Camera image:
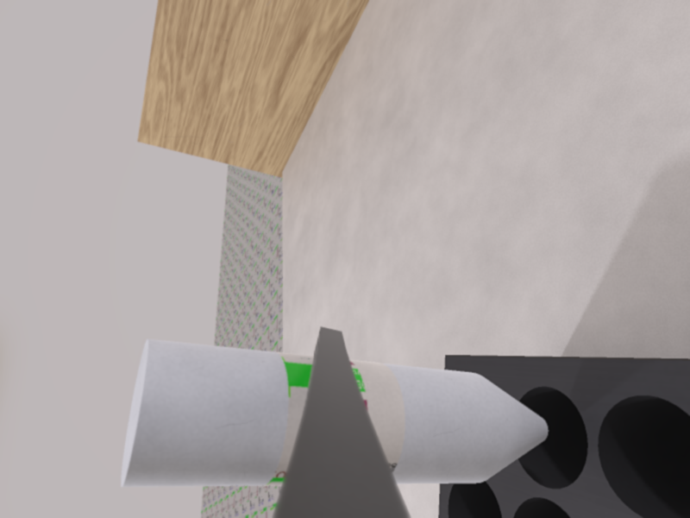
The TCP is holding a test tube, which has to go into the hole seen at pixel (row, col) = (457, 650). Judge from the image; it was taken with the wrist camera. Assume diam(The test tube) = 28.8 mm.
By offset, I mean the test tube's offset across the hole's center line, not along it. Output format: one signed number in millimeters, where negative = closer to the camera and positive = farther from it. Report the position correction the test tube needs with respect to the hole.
-28.2

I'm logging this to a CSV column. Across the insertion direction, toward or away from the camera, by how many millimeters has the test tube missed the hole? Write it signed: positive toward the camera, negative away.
-28.2

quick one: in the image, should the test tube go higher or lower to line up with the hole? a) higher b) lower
b

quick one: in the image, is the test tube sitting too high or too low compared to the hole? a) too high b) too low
a

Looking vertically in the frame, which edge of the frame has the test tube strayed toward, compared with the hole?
The top edge
